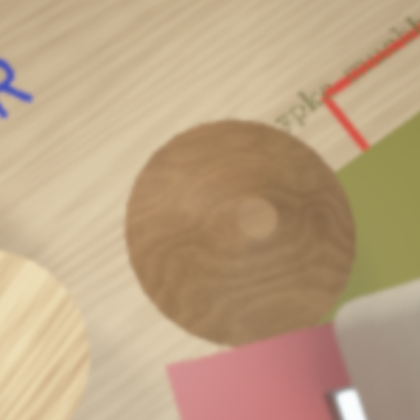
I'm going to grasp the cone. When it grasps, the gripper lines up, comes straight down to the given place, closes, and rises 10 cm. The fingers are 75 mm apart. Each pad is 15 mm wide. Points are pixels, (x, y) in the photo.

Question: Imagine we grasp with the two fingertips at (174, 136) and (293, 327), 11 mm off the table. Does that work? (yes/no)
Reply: no
